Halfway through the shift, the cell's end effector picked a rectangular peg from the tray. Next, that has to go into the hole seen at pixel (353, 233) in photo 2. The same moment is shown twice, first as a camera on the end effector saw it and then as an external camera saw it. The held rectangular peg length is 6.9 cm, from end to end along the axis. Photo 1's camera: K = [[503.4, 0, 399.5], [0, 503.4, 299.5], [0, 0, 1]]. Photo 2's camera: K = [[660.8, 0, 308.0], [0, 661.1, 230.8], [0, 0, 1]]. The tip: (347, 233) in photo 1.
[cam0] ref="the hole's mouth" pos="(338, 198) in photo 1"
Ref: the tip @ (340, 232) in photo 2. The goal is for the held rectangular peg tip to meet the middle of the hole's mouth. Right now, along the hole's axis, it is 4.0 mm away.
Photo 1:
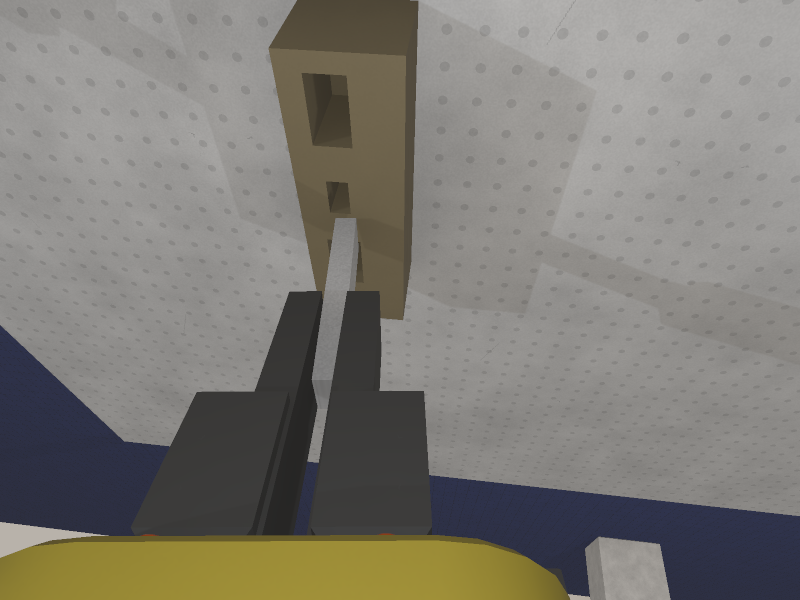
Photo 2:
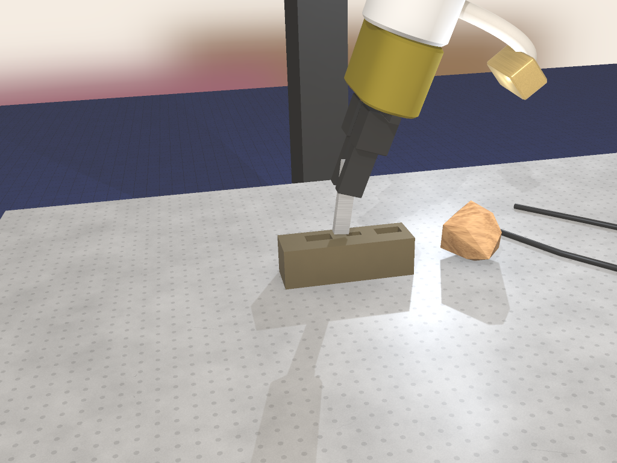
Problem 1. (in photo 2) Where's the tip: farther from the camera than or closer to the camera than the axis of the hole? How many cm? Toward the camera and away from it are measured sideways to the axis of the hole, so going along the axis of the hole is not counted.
Closer, 0.6 cm
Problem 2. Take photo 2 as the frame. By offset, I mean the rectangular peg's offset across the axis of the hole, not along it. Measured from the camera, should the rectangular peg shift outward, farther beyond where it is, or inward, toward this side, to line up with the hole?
Outward
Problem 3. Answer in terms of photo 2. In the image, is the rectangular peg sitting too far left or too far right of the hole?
Left
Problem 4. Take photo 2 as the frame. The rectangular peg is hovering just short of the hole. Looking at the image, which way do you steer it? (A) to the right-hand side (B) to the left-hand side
A
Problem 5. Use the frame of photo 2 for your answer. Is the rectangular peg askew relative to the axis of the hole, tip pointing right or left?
Left
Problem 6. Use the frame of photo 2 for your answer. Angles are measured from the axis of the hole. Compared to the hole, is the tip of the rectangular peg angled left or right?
Left.
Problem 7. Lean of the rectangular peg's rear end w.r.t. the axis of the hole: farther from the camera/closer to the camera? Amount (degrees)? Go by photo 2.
Closer, 5 degrees
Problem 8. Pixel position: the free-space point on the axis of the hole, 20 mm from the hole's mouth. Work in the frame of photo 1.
(326, 238)
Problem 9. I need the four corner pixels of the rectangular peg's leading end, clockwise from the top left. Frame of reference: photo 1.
(335, 218), (356, 217), (358, 247), (338, 248)
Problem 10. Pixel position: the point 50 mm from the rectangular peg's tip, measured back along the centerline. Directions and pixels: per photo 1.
(335, 338)
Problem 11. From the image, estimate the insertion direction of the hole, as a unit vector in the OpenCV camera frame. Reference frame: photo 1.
[0.11, -0.77, 0.62]
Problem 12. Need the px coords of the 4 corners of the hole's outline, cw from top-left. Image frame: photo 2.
(345, 233), (359, 231), (361, 234), (347, 236)
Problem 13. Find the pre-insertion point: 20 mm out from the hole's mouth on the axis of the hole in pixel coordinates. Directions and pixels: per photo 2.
(353, 213)
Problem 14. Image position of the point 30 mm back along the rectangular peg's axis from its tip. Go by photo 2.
(344, 202)
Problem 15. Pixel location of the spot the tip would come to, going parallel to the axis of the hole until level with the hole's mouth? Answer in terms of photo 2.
(340, 236)
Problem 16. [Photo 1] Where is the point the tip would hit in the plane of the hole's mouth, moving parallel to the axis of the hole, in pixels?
(349, 225)
